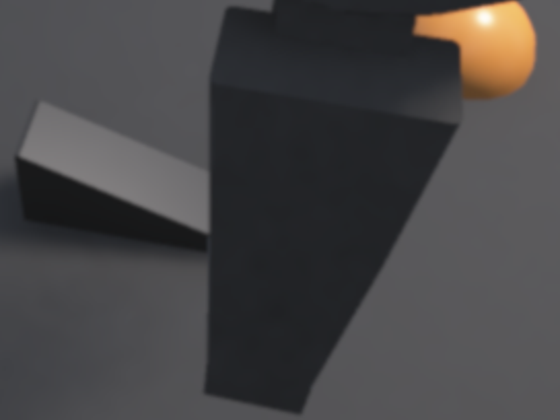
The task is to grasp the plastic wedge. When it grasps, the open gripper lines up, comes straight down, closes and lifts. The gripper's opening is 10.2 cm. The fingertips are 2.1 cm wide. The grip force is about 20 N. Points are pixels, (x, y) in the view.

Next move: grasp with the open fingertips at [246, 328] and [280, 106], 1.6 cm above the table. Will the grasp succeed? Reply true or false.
false
